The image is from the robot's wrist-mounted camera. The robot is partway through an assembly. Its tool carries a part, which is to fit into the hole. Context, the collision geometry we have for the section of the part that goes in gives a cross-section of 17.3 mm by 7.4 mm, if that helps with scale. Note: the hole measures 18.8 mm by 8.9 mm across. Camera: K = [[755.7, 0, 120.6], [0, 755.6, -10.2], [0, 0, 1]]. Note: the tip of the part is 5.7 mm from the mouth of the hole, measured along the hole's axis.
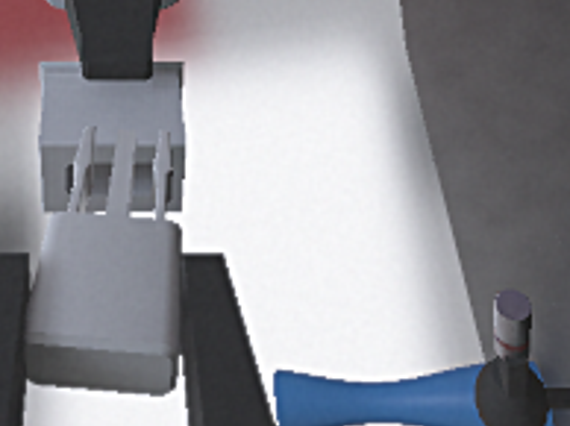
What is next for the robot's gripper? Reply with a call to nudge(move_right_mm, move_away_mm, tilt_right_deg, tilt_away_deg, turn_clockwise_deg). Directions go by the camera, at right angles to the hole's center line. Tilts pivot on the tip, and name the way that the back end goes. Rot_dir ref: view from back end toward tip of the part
nudge(-3.0, 14.5, 6, 3, 0)
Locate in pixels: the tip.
(127,144)
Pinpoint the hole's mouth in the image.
(112,179)
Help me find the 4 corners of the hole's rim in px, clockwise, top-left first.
(65,163), (159,163), (157,195), (66,196)
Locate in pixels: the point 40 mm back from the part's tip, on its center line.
(103,328)
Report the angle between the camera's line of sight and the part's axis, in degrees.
39°
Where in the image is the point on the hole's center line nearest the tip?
(112,201)
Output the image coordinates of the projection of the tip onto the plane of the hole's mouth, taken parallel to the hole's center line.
(126,124)
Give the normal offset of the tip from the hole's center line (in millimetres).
15 mm
